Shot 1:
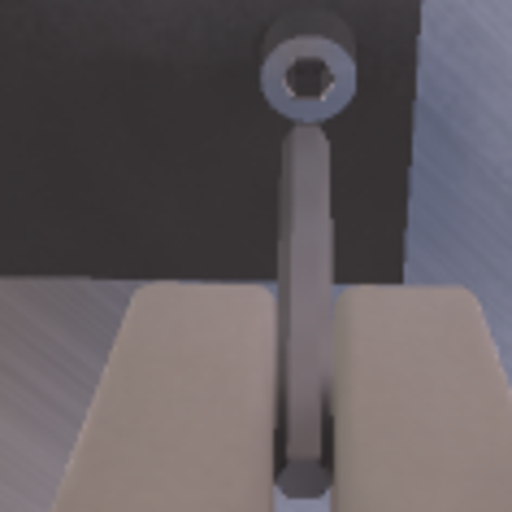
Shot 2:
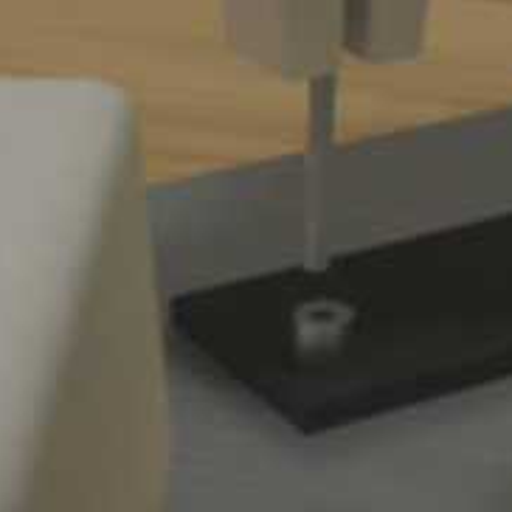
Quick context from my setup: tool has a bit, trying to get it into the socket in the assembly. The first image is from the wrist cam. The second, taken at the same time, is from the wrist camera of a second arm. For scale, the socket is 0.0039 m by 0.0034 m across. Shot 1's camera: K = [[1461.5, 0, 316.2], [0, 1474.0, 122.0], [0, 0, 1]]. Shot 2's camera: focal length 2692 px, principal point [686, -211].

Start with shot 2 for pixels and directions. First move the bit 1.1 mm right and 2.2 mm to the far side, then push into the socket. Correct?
Not yet. That move goes the wrong way. Shift the bit 1.1 mm right and 2.2 mm to the near side. Then slide it straight in.

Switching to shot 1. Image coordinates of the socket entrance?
[309, 79]

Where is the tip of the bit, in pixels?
[305, 141]

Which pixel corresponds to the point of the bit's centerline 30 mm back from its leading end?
[303, 416]

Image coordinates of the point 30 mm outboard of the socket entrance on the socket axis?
[308, 324]

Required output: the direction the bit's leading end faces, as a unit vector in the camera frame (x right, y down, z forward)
[0.00, -0.49, 0.87]

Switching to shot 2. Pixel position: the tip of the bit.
[315, 267]

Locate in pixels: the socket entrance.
[323, 313]

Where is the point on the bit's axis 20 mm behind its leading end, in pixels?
[321, 113]

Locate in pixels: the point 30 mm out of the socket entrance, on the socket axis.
[332, 80]

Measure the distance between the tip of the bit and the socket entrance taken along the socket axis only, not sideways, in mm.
5.0 mm

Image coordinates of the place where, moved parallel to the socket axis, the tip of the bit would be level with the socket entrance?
[314, 305]

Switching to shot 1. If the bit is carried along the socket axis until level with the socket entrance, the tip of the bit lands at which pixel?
[305, 108]

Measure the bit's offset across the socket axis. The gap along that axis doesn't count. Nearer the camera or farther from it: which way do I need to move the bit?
Nearer the camera.

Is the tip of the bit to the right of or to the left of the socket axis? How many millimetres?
left, 0.2 mm
